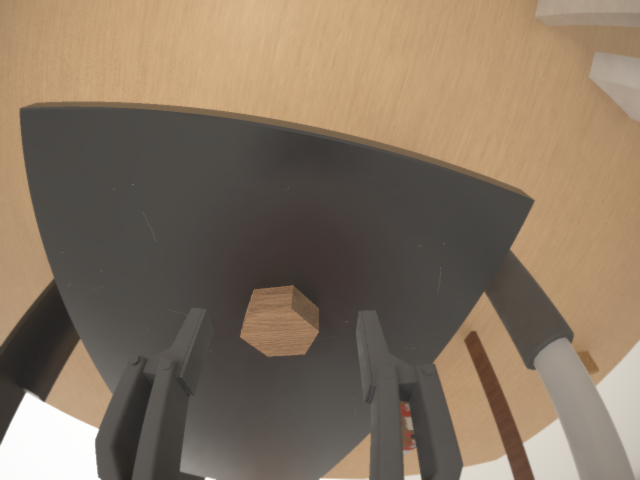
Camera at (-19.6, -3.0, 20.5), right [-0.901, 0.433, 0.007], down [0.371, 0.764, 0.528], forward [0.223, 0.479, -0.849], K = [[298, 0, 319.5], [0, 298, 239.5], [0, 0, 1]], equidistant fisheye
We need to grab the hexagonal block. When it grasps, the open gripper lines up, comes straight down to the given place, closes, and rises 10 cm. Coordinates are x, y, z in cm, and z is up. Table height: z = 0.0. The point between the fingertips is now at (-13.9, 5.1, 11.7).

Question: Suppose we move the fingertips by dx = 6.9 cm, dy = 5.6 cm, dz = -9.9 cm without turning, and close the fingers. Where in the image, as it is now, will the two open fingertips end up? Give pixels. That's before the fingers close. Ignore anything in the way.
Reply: (220, 298) and (293, 300)

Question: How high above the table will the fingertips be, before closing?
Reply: 1.8 cm

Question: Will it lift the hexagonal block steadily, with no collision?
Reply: No.
